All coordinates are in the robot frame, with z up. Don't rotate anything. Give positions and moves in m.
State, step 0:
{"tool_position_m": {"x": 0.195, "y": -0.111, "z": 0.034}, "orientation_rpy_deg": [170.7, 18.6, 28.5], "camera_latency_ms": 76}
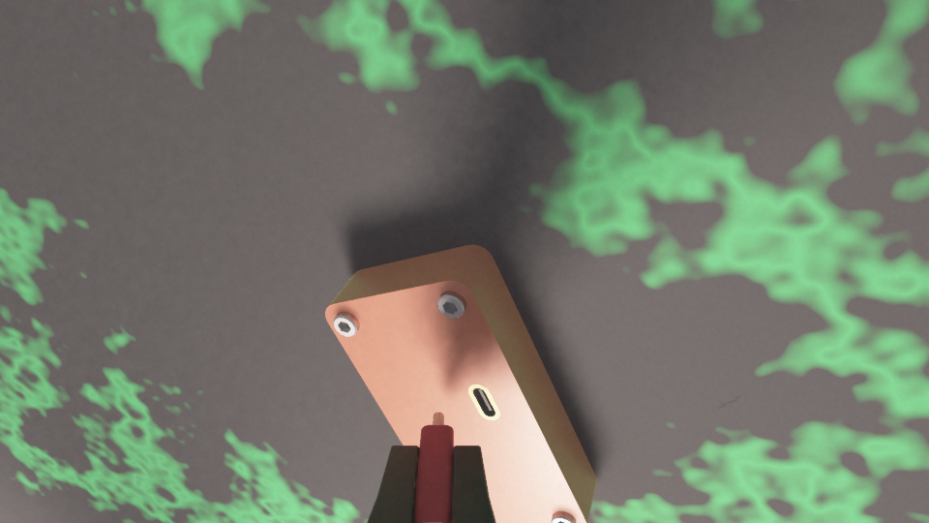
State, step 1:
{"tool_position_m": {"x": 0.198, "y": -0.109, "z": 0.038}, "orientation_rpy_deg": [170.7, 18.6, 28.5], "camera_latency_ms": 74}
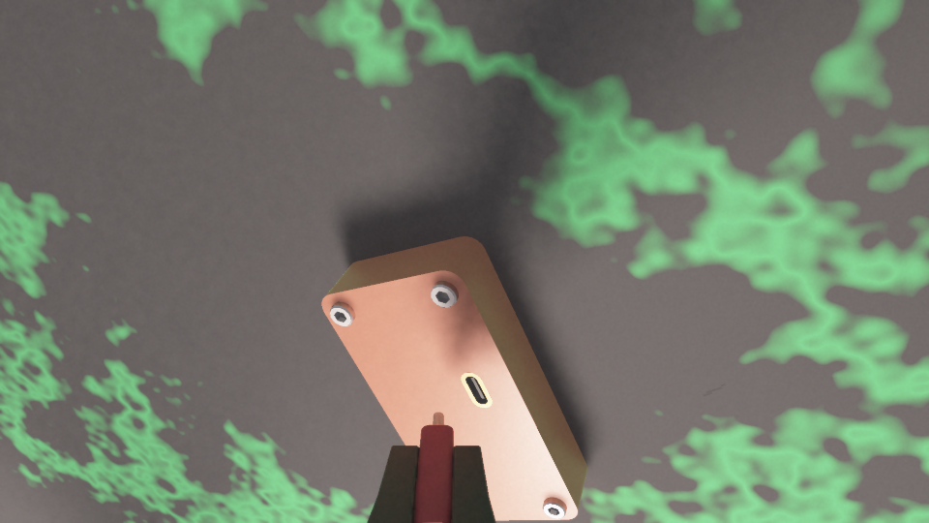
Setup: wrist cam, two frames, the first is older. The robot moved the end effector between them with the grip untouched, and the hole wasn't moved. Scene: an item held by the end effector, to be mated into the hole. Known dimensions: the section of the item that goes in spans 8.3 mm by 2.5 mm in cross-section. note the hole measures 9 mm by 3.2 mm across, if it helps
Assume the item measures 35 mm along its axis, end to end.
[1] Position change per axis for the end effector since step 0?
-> {"x": 0.003, "y": 0.002, "z": 0.004}

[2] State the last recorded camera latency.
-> 74 ms

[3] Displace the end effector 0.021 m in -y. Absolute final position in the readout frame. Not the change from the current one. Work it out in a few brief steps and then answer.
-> Now at {"x": 0.198, "y": -0.109, "z": 0.038}
Move by {"x": 0.000, "y": -0.021, "z": 0.000}
x: 0.198 + 0.000 = 0.198
y: -0.109 - 0.021 = -0.130
z: 0.038 + 0.000 = 0.038
Answer: {"x": 0.198, "y": -0.130, "z": 0.038}
